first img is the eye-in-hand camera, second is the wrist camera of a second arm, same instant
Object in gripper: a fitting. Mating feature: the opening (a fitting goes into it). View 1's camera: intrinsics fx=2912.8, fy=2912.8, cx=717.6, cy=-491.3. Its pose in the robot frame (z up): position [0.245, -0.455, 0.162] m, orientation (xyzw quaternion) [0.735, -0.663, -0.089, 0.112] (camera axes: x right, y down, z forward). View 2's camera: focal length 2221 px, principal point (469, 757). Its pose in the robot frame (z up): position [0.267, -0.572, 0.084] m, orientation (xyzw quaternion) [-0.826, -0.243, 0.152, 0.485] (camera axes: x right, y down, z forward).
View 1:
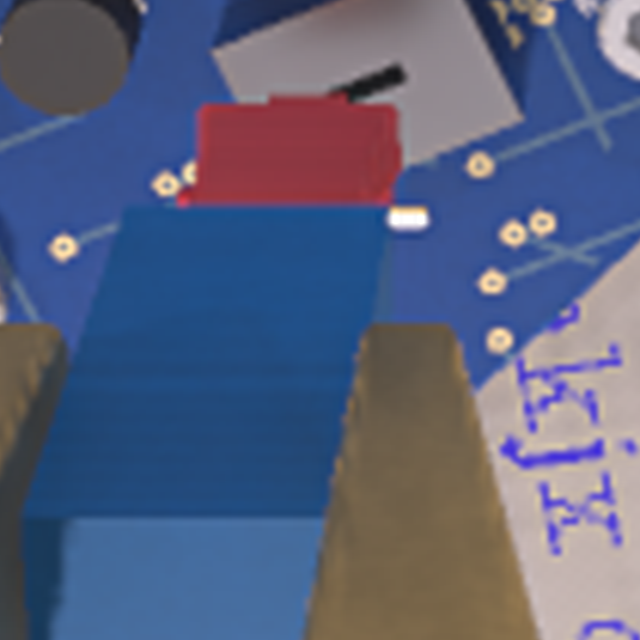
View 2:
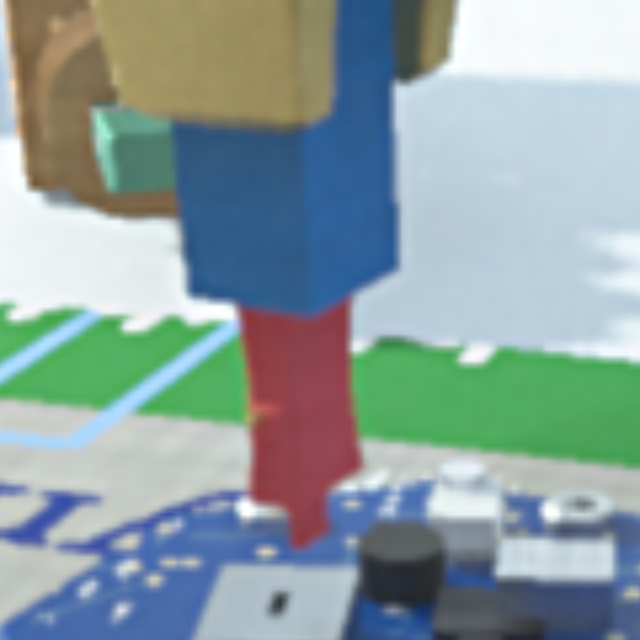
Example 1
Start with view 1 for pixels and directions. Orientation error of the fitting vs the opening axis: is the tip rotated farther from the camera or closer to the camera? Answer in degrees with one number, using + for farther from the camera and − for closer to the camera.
0
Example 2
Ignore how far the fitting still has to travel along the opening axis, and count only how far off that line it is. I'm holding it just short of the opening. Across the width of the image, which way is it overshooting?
To the left.
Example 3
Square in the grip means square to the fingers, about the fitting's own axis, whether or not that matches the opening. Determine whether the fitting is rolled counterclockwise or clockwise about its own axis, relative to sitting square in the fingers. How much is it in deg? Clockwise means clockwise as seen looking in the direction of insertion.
0°
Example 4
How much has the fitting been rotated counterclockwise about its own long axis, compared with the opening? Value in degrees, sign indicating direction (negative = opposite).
-24
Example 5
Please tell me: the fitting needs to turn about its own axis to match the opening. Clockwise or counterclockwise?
Counterclockwise
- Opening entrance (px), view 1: (367, 86)
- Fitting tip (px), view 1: (309, 100)
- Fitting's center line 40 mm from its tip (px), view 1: (205, 544)
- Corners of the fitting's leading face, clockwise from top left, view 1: (269, 93), (347, 93), (348, 108), (270, 108)
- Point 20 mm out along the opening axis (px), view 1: (329, 269)
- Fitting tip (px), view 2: (310, 540)
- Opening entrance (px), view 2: (278, 604)
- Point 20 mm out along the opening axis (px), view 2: (263, 364)
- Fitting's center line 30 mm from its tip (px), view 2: (287, 163)
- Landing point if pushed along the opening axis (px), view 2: (313, 594)
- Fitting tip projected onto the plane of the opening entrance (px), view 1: (318, 61)
